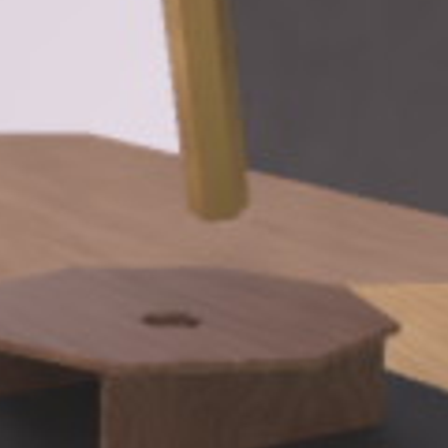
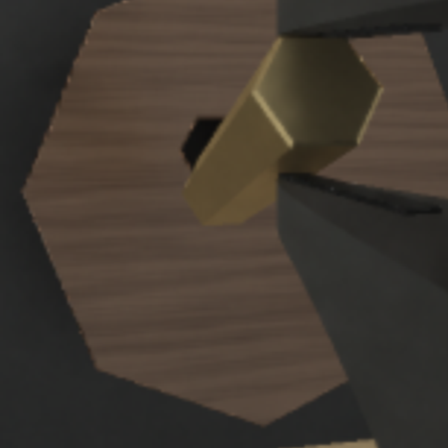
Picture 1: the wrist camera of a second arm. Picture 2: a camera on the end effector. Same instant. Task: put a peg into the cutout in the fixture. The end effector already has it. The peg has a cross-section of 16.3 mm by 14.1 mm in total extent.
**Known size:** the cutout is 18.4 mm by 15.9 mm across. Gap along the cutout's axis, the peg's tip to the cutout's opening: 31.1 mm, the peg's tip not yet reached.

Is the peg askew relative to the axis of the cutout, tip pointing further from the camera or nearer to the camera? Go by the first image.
Further
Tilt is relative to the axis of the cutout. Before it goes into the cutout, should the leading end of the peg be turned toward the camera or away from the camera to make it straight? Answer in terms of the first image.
toward
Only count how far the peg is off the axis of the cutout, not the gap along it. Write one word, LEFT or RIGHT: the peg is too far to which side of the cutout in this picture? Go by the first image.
RIGHT
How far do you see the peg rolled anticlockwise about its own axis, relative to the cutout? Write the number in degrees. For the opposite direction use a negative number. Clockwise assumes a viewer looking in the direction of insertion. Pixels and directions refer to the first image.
0
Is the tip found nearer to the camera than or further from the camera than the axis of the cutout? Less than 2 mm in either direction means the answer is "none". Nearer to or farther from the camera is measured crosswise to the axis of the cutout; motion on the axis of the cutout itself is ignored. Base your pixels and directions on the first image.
Nearer
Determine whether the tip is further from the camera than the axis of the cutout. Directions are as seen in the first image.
No
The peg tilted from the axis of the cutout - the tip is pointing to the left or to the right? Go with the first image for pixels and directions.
Right
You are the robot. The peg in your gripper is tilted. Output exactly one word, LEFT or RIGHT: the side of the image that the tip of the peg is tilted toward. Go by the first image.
RIGHT
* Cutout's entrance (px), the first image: [172, 319]
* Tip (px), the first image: [218, 209]
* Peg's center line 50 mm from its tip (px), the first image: [198, 26]
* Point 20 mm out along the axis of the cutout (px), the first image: [174, 246]
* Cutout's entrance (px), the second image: [216, 149]
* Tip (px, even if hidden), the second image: [218, 192]
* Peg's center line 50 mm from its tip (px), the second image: [265, 143]
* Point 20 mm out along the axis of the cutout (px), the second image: [246, 157]
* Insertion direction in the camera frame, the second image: [-0.22, 0.00, 0.98]
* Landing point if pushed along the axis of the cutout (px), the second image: [174, 174]
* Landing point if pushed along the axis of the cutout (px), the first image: [214, 325]
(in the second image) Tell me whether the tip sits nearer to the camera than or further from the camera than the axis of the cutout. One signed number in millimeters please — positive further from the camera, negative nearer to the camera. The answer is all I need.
-9
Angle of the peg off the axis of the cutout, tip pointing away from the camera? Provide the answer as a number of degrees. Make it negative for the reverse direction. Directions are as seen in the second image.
17
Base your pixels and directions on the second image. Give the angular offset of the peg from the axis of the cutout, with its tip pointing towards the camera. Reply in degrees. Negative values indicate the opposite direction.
-17
